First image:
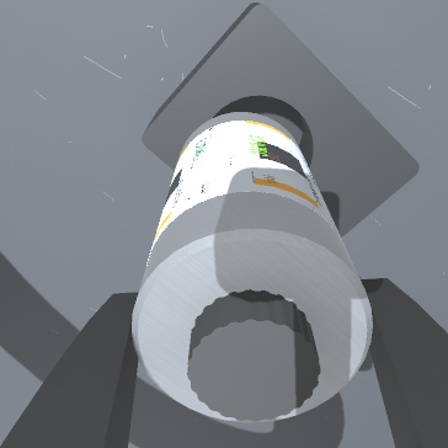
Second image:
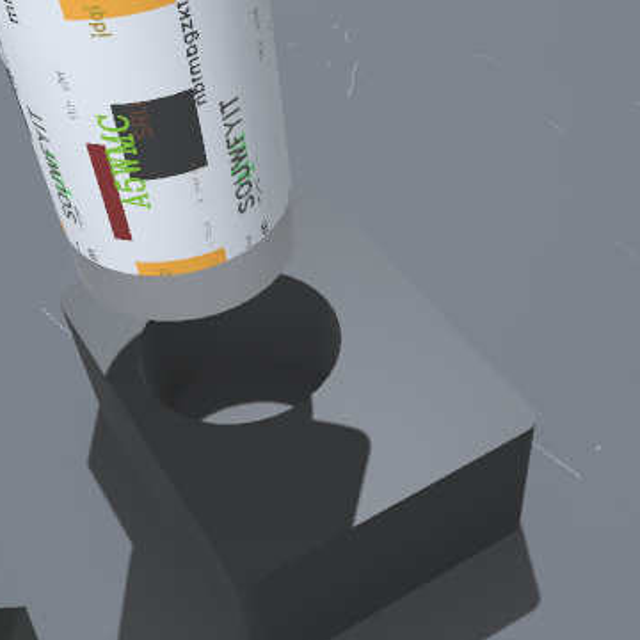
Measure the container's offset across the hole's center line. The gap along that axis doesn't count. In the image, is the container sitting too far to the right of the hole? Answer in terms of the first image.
No
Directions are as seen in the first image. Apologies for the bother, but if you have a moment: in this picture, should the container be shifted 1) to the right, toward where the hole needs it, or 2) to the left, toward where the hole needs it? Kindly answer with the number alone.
1
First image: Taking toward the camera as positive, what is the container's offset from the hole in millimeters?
2.3 mm
